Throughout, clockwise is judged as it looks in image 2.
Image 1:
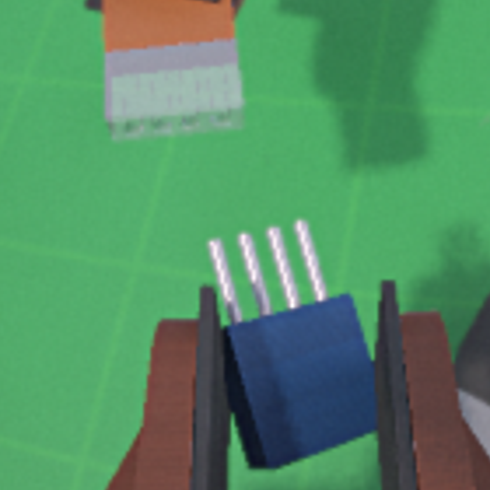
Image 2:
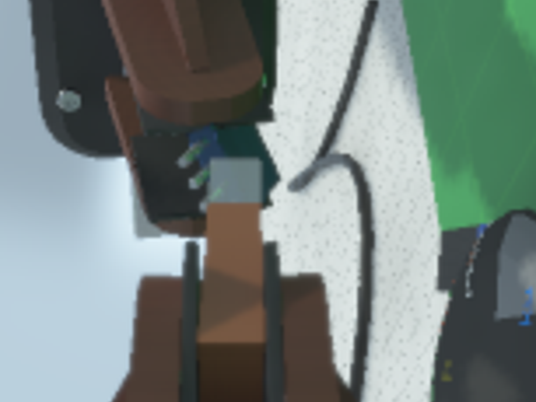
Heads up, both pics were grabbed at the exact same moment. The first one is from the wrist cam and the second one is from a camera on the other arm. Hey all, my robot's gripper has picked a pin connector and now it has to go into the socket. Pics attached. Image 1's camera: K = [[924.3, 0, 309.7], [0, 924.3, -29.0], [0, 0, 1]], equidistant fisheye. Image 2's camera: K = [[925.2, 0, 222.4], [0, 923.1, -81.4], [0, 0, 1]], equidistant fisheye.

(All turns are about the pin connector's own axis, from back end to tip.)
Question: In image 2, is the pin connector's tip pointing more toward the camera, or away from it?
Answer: toward
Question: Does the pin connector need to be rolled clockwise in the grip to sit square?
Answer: yes
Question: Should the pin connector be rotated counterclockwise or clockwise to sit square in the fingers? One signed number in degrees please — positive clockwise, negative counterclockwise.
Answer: 32
